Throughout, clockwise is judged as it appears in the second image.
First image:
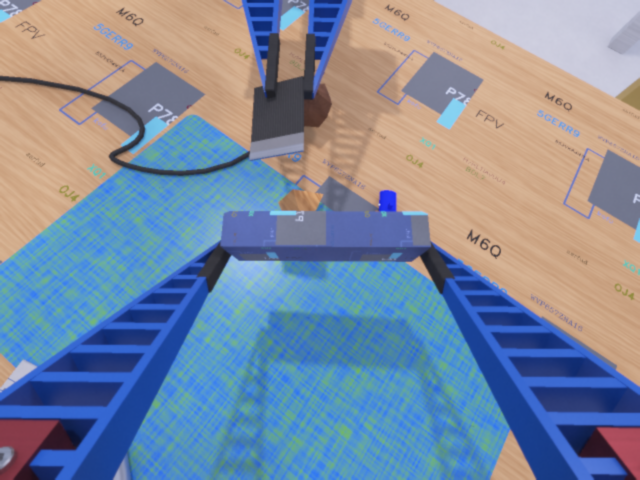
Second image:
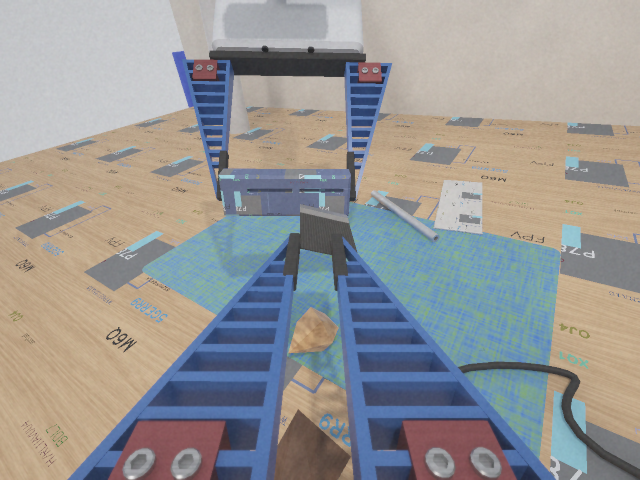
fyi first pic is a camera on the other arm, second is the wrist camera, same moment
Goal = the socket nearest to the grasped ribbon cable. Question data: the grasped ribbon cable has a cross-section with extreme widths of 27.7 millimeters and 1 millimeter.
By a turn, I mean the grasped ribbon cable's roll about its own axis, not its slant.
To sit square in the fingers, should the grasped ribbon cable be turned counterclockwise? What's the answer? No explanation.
Yes
